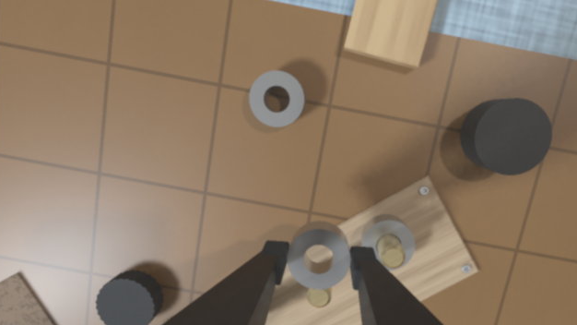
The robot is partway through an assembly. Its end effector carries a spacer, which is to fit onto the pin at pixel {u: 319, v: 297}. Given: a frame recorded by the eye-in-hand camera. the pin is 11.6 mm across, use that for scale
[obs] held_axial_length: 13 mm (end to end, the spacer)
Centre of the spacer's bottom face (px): (319, 249)
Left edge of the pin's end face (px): (309, 296)
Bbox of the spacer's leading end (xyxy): [290, 220, 349, 277]
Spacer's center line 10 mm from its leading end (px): (319, 257)
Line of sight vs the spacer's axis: 19°
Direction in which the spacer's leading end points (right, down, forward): [0.01, -0.19, 0.98]
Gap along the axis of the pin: 6.0 mm
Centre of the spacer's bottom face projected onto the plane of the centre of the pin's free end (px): (320, 245)
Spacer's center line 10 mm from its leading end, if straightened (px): (318, 257)
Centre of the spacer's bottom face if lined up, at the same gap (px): (318, 303)
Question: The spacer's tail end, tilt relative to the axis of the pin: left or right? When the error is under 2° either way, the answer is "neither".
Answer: neither
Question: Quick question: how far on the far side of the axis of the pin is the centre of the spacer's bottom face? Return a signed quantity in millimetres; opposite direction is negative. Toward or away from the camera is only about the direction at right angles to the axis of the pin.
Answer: -25.4
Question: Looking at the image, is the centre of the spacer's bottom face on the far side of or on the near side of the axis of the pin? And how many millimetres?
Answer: Near side, 25.4 mm
